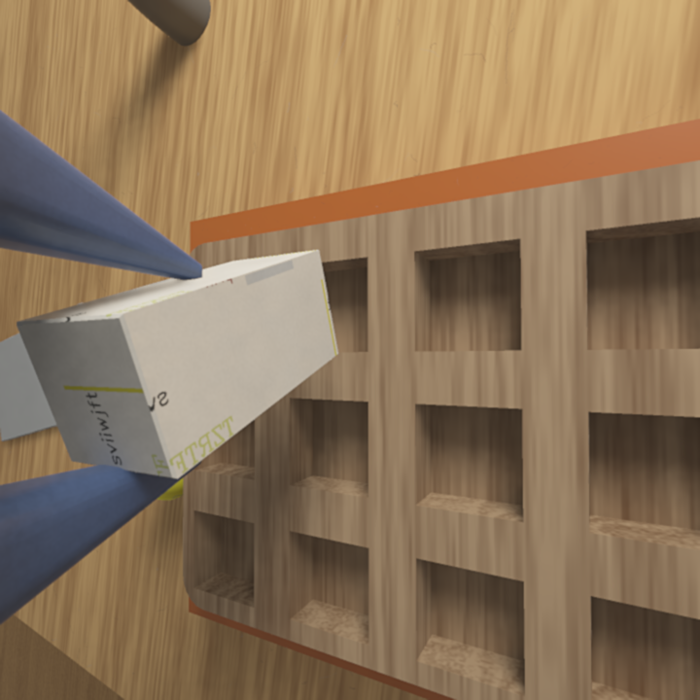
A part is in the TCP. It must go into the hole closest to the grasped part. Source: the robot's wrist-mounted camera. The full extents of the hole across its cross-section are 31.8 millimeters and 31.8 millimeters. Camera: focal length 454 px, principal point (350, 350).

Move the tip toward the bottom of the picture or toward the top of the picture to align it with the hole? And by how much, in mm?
Up, 2 mm
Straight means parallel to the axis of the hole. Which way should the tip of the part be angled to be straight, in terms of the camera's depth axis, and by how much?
Toward the camera, 5.3°
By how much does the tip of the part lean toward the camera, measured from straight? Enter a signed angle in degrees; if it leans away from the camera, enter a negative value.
-5.3°
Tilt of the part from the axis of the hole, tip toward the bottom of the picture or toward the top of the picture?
Up
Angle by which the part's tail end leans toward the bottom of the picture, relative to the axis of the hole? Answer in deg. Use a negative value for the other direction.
20.3
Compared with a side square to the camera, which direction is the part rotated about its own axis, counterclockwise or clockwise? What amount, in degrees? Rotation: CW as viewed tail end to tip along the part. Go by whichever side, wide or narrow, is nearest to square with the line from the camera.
Clockwise, 17.5°
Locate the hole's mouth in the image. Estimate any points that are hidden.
(326, 307)
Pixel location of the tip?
(286, 306)
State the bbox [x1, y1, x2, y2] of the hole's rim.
[289, 256, 368, 352]
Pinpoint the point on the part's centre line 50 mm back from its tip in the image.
(157, 367)
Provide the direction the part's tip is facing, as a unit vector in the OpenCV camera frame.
[0.43, -0.34, 0.84]
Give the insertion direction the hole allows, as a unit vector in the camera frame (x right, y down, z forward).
[0.47, 0.02, 0.88]
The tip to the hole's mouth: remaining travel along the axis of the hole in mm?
23 mm
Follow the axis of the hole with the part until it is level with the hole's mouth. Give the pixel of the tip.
(325, 312)
